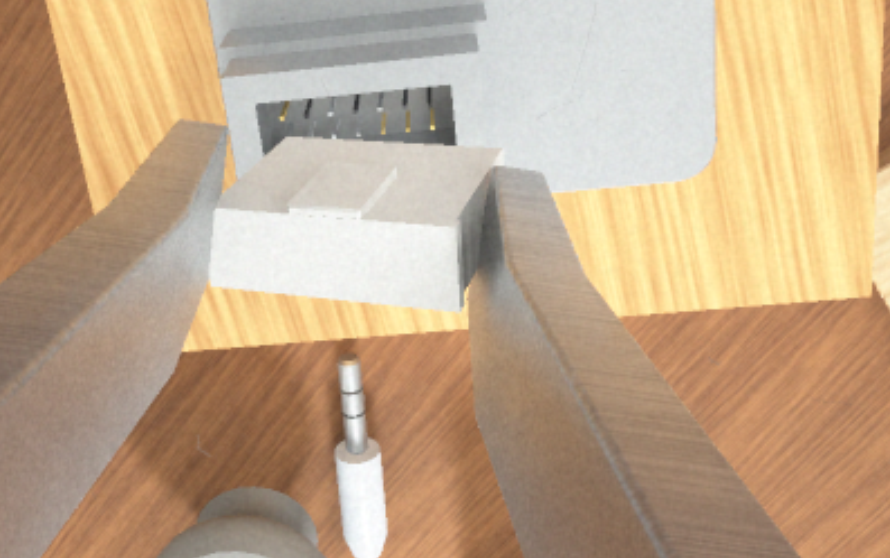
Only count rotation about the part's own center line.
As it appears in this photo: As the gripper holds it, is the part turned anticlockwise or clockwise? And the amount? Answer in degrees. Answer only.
anticlockwise, 13 degrees
